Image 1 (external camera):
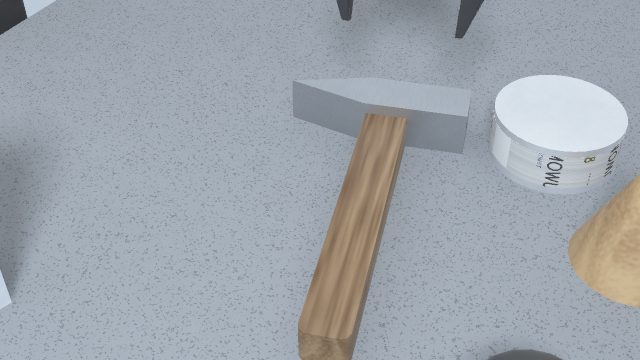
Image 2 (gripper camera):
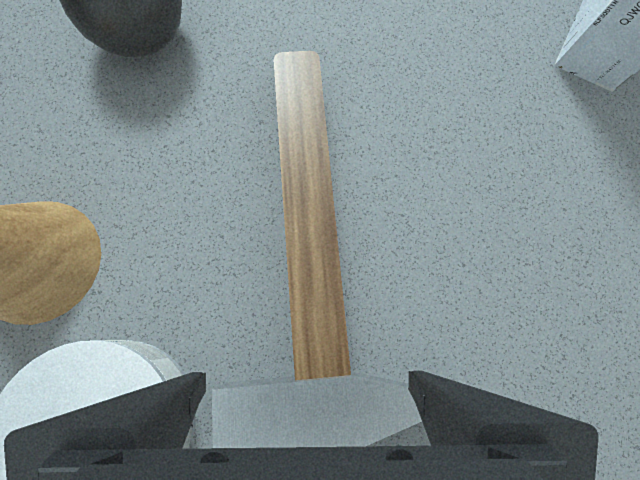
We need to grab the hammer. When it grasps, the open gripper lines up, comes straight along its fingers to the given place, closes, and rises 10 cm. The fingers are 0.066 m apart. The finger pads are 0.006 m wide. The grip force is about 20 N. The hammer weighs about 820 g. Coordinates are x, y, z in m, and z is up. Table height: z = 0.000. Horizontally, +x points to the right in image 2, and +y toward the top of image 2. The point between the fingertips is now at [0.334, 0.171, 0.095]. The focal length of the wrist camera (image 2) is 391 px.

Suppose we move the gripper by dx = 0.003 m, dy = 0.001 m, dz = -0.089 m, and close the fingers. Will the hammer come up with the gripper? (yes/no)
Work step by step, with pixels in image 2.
Open fingertips: [253, 362] and [373, 361]
Their height above the table: 0.006 m
Way in: a finger hits the hammer at [244, 391].
Answer: no

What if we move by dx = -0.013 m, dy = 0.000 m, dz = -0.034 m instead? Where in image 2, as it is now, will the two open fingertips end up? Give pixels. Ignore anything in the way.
[195, 372] and [356, 371]

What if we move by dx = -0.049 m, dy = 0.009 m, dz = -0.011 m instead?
[76, 352] and [264, 351]

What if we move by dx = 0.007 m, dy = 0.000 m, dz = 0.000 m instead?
[226, 381] and [428, 380]

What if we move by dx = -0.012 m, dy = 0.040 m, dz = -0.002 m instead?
[180, 262] and [367, 262]

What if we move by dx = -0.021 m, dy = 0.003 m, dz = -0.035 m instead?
[177, 364] and [337, 363]

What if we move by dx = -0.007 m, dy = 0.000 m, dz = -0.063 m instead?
[224, 367] and [361, 366]

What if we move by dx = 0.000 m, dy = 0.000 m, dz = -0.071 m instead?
[241, 366] and [373, 365]
